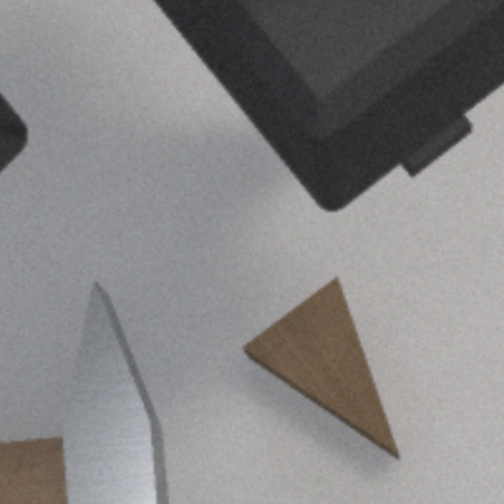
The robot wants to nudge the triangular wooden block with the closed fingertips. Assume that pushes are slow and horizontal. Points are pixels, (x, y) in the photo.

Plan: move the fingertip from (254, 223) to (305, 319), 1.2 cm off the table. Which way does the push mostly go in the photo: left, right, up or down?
down

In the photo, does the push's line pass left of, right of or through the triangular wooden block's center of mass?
Through it

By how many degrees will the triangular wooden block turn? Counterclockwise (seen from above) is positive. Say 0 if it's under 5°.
0
